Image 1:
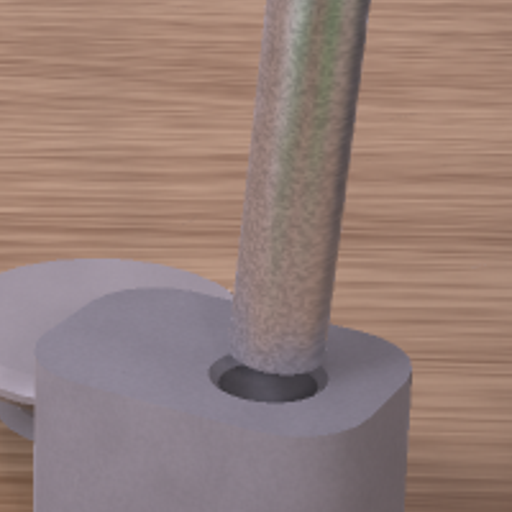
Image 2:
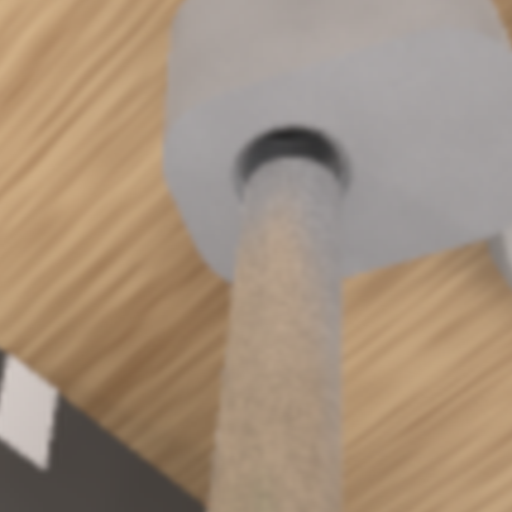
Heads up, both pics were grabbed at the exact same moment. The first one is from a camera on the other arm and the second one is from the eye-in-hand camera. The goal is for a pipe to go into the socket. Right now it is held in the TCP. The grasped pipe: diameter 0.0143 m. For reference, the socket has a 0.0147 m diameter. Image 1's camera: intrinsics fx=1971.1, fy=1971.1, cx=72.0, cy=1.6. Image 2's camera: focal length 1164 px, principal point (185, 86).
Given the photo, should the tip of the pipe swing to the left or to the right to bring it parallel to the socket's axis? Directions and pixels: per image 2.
Left
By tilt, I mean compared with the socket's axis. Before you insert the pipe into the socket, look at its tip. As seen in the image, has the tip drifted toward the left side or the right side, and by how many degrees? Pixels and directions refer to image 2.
The right side, 5 degrees
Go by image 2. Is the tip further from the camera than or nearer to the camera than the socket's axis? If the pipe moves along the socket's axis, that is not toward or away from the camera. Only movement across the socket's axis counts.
Further
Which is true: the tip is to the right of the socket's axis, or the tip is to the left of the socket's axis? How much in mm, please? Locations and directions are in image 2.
0.2 mm left
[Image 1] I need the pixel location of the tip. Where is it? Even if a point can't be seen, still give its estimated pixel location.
(276, 350)
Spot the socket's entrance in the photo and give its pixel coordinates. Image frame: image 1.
(268, 375)
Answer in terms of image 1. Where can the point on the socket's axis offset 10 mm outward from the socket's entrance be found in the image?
(270, 312)
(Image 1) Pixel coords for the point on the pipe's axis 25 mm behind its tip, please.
(294, 195)
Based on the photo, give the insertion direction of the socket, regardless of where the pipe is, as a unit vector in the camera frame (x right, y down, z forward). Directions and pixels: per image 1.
[-0.01, 0.97, 0.26]
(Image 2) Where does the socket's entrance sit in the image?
(292, 174)
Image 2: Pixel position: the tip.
(293, 197)
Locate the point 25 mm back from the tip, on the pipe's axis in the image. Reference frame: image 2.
(286, 317)
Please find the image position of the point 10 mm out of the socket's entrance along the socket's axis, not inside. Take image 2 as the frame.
(296, 216)
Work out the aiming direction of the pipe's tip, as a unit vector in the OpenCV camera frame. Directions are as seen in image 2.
[0.11, -0.53, 0.84]
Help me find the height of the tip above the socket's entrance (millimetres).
3.6
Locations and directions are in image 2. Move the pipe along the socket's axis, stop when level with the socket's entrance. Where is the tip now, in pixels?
(291, 182)
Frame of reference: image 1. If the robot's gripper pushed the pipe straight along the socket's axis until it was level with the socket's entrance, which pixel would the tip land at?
(275, 372)
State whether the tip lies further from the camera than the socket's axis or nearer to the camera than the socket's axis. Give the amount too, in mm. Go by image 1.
1.1 mm further
